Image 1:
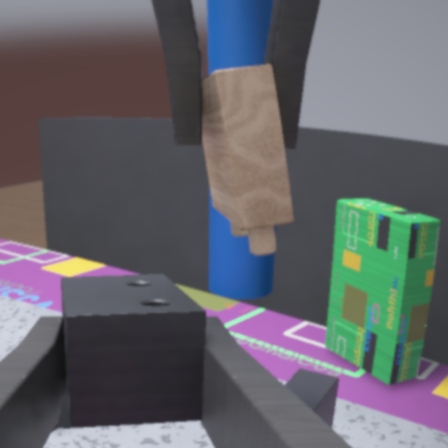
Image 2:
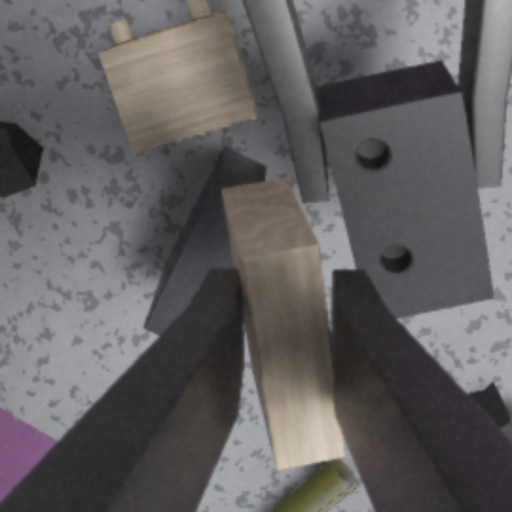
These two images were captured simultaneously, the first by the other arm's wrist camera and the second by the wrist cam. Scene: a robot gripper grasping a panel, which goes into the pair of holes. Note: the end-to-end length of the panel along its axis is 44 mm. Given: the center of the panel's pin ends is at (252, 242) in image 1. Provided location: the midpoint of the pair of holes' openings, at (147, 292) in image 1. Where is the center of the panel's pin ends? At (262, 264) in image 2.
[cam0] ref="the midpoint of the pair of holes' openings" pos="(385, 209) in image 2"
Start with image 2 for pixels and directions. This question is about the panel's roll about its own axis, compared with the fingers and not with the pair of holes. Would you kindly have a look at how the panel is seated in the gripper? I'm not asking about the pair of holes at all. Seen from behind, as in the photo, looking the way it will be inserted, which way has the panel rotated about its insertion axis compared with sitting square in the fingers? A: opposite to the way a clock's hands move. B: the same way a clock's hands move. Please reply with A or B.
A

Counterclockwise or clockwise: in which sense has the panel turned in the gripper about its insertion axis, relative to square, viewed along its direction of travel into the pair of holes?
Counterclockwise

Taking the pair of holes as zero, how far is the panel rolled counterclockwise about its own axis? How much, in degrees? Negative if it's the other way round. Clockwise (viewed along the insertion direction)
-7

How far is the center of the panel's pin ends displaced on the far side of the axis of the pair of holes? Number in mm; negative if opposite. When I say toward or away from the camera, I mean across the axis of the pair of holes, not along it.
5

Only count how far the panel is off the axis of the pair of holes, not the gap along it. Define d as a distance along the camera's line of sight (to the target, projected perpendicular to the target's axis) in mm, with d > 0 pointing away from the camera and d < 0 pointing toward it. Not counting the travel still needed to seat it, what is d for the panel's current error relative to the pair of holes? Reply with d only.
5

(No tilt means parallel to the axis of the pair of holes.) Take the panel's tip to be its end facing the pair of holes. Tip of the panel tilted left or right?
Left

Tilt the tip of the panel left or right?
Right

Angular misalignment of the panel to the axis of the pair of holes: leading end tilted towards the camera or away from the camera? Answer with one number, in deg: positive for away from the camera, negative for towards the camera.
4

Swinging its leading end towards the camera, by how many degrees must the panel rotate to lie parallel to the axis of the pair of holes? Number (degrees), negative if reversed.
4

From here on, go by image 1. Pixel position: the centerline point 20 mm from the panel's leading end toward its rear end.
(242, 167)

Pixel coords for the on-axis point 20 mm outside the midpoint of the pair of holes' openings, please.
(146, 214)

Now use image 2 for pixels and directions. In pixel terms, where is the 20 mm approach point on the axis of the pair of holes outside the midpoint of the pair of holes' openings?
(394, 251)

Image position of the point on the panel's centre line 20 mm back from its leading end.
(276, 305)

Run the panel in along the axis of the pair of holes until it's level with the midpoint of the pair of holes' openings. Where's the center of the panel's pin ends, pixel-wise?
(264, 238)

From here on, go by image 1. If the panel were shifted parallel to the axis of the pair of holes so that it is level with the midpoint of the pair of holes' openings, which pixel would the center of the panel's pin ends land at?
(251, 289)

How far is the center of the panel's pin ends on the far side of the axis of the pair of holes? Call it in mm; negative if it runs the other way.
7
